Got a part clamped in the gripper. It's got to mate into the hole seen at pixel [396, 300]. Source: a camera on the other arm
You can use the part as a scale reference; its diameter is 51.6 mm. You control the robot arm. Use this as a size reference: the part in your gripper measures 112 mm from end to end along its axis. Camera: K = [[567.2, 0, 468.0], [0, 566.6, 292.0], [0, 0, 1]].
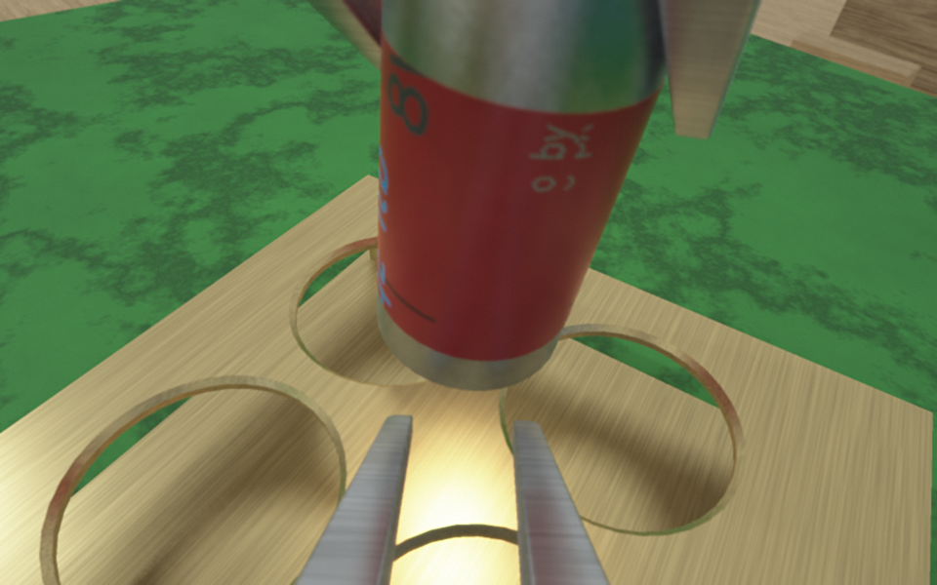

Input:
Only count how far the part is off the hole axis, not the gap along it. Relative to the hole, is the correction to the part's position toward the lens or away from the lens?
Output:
Away from the lens
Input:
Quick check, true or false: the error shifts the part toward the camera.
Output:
True
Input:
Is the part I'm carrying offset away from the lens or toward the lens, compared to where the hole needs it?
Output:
It's offset toward the lens.
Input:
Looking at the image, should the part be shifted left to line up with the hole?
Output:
Yes
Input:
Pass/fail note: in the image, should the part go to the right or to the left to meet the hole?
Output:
To the left
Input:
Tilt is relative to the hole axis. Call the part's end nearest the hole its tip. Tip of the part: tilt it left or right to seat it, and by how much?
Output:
Right by 4°
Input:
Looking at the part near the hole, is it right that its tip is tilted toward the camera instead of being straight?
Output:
No
